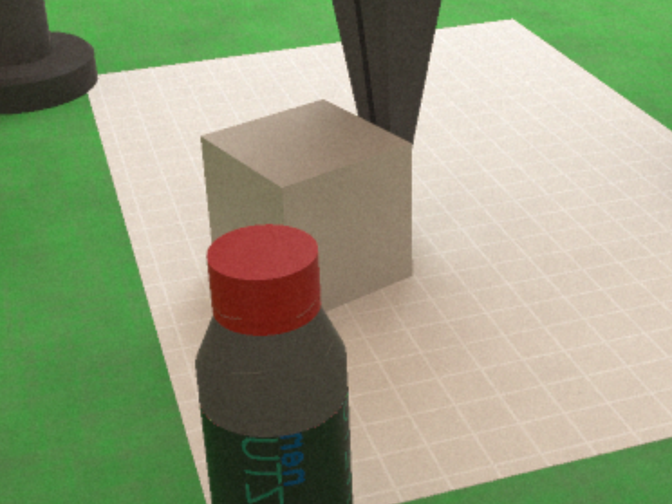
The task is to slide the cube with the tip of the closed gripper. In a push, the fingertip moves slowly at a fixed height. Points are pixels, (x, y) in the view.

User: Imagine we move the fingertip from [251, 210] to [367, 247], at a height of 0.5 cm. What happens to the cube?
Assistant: It slides, and turns clockwise by about 35° (seen from above).
